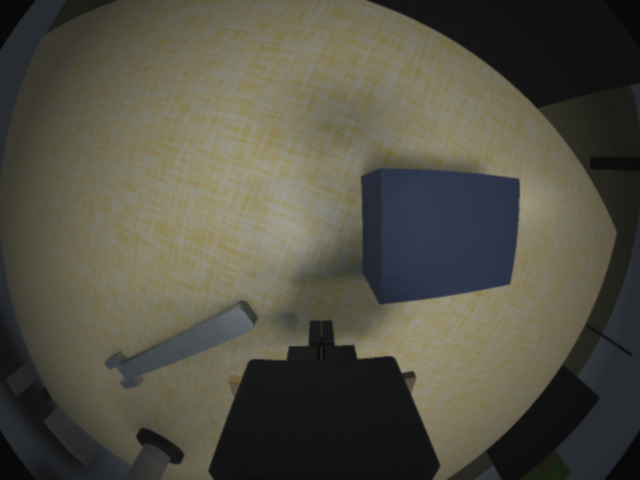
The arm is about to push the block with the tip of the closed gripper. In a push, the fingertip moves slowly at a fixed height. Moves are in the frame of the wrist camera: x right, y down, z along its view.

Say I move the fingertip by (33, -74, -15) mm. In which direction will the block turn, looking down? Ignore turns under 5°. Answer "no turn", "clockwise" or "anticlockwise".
clockwise

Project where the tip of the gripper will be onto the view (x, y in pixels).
(377, 225)

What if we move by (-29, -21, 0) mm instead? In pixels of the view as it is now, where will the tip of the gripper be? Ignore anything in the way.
(278, 307)
